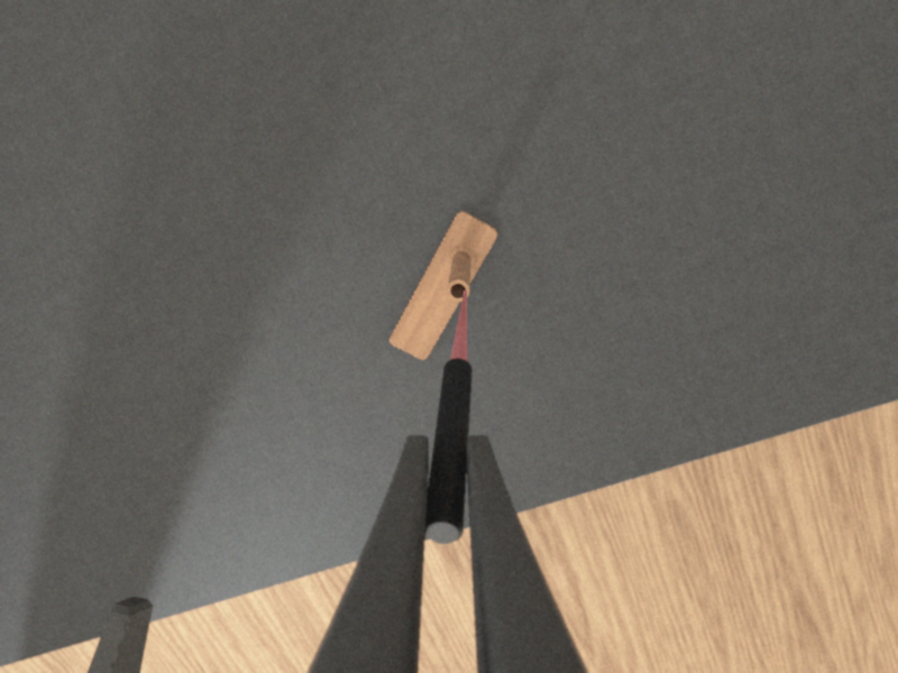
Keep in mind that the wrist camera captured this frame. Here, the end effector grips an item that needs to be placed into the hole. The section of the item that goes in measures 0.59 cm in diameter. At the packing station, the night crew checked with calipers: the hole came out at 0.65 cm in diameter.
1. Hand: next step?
Swing the item's rear end 11° nearer to the camera, pivoting on its leading end. Shift the item 3.0 mm to the left and 0.7 mm further from the camera. Then slide it straight in.
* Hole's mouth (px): [458, 291]
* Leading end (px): [465, 291]
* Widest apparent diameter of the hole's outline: 16 px
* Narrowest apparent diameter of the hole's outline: 15 px
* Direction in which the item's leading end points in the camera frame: [0.07, -0.52, 0.85]
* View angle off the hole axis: 16°
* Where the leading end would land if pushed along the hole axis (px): [465, 290]
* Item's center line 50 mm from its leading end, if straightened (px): [462, 334]
